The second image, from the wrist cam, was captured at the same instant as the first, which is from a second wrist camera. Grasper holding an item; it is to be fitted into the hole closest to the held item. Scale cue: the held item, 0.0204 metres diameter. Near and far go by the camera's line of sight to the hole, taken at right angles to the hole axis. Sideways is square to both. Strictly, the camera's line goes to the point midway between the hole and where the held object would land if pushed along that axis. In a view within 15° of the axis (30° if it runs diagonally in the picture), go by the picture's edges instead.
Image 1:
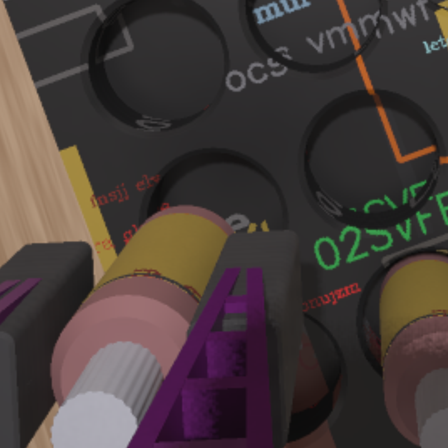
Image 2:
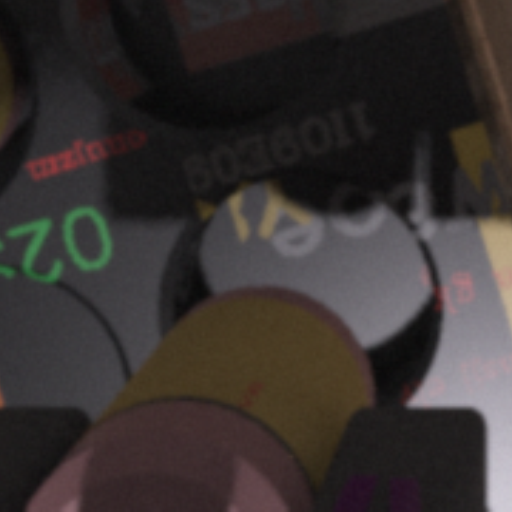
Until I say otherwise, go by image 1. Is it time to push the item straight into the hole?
Yes. It's lined up and straight, so push it straight in.
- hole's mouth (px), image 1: (213, 222)
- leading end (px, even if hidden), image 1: (188, 259)
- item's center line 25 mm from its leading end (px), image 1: (153, 325)
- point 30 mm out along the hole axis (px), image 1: (183, 283)
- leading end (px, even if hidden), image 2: (265, 390)
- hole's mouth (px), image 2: (300, 309)
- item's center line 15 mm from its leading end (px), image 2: (230, 451)
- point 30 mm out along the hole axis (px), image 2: (238, 412)
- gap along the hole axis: 22 mm
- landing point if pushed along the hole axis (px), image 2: (307, 318)
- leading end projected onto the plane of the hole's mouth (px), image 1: (209, 218)
